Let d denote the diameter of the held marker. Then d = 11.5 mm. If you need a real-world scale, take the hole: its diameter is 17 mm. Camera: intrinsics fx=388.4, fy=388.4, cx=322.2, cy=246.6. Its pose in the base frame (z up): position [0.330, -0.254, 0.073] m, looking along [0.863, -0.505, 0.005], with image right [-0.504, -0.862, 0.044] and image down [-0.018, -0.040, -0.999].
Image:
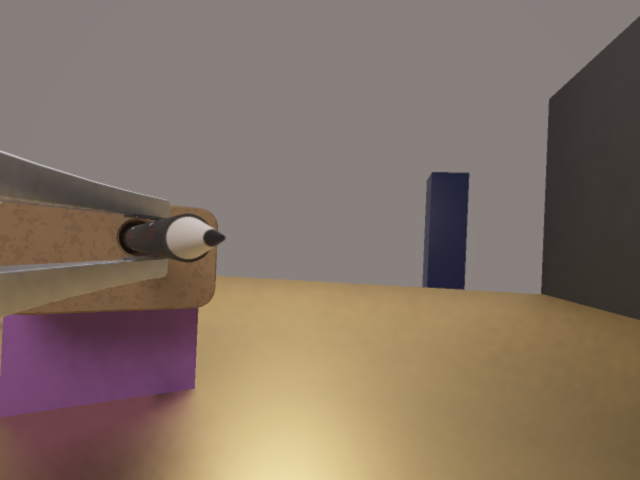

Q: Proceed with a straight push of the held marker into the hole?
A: Yes. It's lined up and straight, so guide it straight in.
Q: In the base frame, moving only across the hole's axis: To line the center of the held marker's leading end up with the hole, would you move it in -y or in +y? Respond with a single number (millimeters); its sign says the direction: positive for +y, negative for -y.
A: -1
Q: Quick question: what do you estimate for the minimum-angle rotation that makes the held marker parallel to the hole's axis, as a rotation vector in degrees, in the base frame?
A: [0, 0, 0]
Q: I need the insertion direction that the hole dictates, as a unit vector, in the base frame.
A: [1.00, 0.02, 0.00]
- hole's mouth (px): (139, 238)
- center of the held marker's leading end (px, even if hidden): (136, 238)
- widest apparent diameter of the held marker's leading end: 22 px
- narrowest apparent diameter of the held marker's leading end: 20 px
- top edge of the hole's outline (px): (138, 220)
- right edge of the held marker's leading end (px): (147, 238)
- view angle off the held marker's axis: 6 deg
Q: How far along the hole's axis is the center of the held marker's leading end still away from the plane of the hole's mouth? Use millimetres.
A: Can't tell exactly when looking along the axis: about 0 to 11 mm. A side view would help.
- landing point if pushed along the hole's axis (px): (136, 238)
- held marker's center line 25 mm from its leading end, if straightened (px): (143, 238)
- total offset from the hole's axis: 1 mm
